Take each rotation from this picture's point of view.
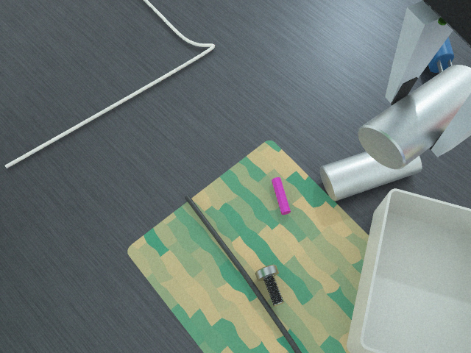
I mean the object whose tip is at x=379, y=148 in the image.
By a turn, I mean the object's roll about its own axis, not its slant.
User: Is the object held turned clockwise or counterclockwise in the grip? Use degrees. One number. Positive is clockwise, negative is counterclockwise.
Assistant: -11
